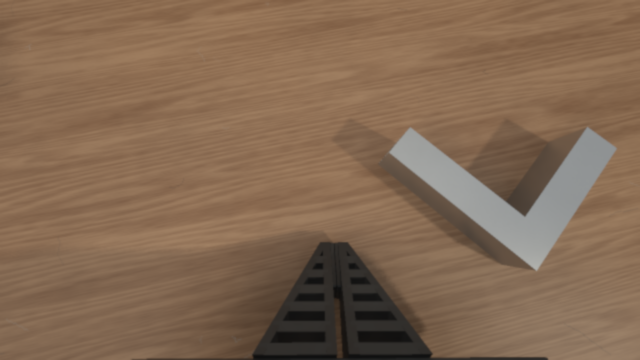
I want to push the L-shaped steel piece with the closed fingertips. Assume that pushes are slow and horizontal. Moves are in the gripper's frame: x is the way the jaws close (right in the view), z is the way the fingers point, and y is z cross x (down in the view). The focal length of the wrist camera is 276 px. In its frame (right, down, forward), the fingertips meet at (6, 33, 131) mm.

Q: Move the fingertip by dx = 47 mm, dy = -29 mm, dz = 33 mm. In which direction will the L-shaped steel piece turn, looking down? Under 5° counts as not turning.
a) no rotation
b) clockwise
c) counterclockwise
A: b
